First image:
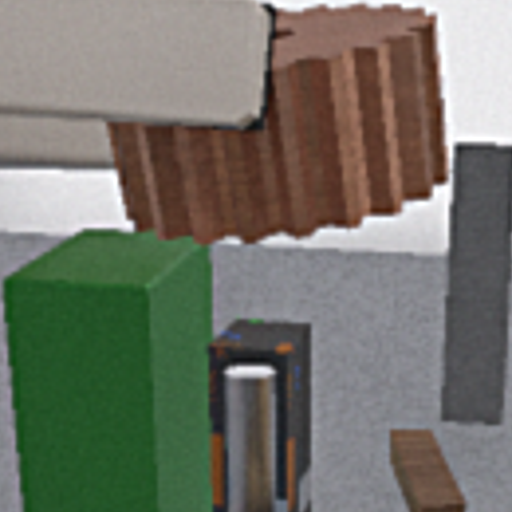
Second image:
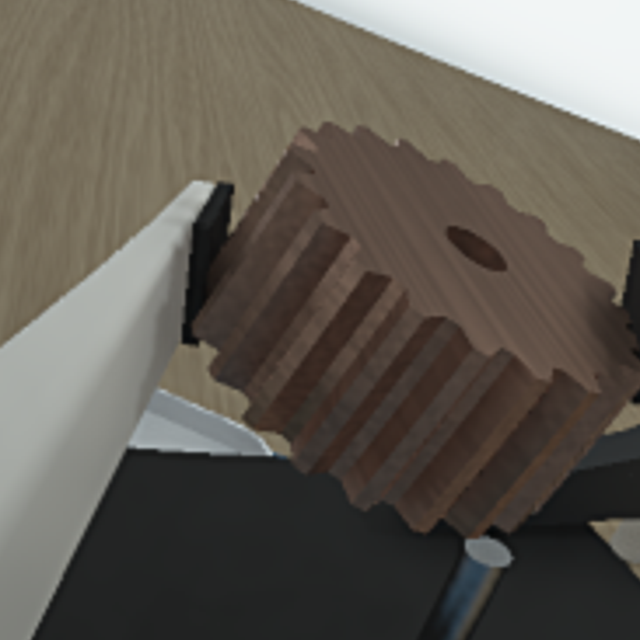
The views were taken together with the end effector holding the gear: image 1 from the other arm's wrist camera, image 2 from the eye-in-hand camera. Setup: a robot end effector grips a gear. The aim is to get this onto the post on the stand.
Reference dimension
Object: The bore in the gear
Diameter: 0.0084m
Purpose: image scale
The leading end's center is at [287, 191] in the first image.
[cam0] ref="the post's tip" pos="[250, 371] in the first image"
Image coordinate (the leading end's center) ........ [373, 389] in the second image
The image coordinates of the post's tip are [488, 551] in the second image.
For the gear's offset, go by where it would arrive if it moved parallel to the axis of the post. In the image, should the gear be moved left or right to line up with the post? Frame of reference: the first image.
Left
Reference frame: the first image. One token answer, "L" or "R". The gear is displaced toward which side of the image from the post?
R
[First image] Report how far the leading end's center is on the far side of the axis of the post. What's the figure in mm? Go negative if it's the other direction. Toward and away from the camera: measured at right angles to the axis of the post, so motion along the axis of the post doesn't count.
23.4
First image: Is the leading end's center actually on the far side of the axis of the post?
yes
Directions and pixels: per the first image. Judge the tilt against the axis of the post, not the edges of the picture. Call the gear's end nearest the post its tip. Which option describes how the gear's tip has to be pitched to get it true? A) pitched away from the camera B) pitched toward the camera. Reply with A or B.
B
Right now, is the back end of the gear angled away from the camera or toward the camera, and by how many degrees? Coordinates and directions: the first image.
Toward the camera, 10 degrees
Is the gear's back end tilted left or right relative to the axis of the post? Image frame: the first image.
left
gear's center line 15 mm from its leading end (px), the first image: [273, 90]
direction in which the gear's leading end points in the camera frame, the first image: [0.12, 0.88, 0.46]
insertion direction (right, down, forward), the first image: [0.00, 0.96, 0.29]
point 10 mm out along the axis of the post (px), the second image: [515, 495]
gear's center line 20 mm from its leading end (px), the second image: [464, 265]
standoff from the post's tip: 22.3 mm
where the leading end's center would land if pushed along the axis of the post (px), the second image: [316, 526]
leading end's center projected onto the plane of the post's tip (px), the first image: [288, 337]
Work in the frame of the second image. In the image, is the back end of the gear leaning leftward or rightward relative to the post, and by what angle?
Rightward, 13°
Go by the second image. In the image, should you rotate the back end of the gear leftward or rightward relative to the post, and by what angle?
Leftward, 13°
